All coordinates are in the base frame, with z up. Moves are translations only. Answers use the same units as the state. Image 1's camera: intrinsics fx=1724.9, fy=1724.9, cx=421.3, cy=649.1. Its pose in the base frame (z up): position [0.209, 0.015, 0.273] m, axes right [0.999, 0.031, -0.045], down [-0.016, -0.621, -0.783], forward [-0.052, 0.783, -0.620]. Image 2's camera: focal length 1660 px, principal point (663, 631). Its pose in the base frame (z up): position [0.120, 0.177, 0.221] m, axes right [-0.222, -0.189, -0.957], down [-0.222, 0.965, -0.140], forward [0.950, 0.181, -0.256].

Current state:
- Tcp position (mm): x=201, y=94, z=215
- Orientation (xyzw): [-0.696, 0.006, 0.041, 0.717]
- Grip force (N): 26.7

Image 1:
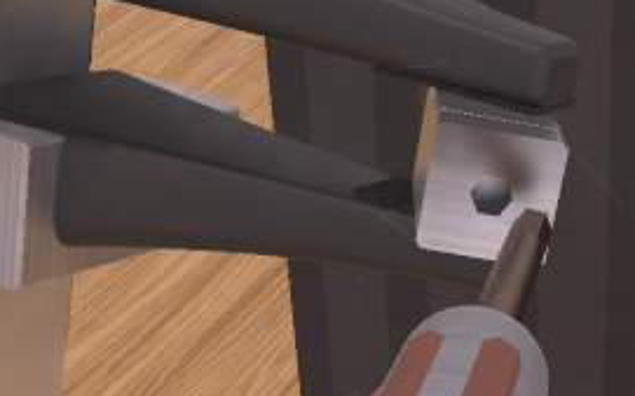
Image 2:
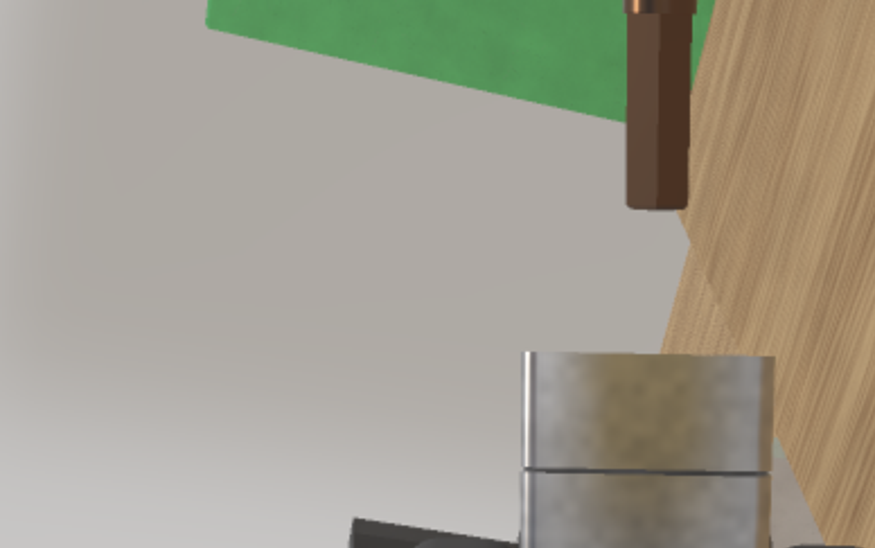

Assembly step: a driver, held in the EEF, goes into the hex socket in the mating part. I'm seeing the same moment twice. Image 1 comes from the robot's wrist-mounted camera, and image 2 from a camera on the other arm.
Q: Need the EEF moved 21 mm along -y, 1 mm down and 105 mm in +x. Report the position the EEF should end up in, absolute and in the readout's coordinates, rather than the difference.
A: x=306, y=73, z=214
